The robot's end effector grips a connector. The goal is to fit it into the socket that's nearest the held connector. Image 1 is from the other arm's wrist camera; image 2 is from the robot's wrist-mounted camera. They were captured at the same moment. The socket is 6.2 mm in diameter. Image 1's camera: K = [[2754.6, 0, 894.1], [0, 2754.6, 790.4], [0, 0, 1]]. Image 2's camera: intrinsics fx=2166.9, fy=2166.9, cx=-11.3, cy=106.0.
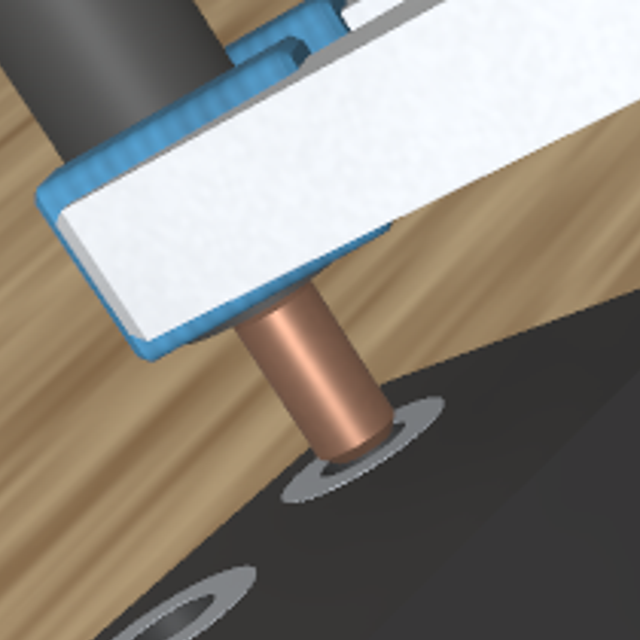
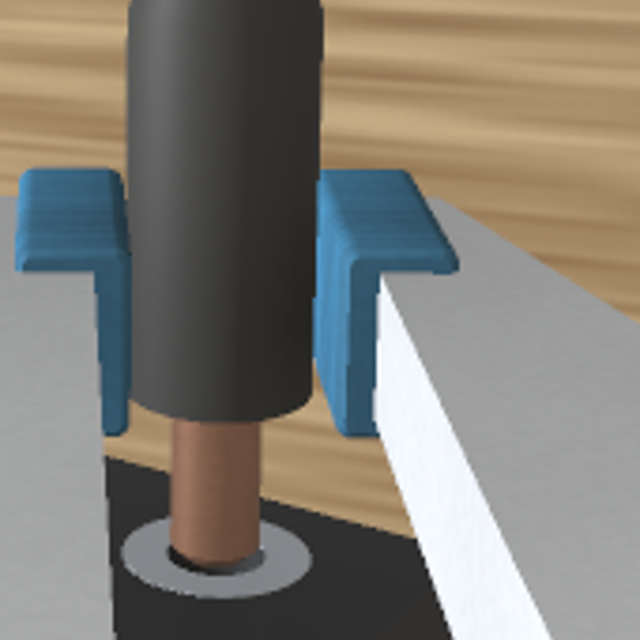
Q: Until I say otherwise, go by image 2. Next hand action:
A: It's lined up and straight, so guide it straight in.

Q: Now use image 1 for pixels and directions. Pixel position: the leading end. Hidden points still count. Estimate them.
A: x=364, y=446

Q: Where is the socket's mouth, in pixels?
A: x=363, y=449

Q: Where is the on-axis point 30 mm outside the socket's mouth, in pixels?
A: x=78, y=12

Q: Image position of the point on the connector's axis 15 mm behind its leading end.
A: x=227, y=235

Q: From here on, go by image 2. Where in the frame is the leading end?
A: x=214, y=553

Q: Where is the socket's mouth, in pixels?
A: x=216, y=554

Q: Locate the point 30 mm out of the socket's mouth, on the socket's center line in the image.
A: x=226, y=85

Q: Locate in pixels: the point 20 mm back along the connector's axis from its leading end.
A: x=220, y=246

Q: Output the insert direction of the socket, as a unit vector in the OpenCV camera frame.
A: [0.00, 0.97, 0.24]

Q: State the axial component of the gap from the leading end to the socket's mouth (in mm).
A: 0.2

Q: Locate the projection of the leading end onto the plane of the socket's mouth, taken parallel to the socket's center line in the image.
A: x=214, y=555

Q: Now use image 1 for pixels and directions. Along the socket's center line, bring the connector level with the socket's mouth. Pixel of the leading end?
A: x=365, y=448

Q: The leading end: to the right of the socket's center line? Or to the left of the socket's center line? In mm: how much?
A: 0.2 mm right
